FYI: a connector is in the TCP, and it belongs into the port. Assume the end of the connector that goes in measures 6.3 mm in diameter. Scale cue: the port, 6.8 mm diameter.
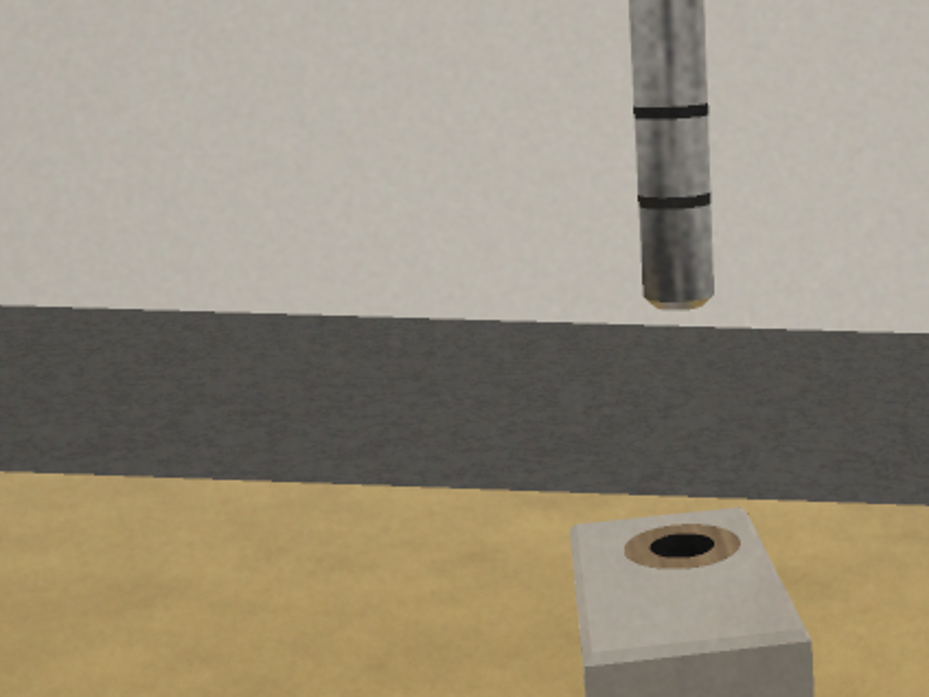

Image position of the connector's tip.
(679, 305)
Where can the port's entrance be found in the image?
(682, 545)
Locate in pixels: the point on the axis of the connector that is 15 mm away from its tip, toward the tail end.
(671, 134)
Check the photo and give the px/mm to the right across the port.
9.6
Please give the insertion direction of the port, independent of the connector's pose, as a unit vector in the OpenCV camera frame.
[0.07, 0.97, 0.25]
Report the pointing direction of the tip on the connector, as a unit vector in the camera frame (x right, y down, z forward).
[0.05, 0.96, 0.28]
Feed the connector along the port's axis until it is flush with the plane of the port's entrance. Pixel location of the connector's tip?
(698, 591)
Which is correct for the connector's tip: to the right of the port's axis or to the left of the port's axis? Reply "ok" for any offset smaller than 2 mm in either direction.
ok
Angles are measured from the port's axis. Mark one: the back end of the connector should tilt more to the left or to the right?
left
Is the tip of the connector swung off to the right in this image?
No.
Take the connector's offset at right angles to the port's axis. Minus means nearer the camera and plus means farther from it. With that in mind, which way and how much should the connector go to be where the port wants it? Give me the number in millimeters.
+12 mm
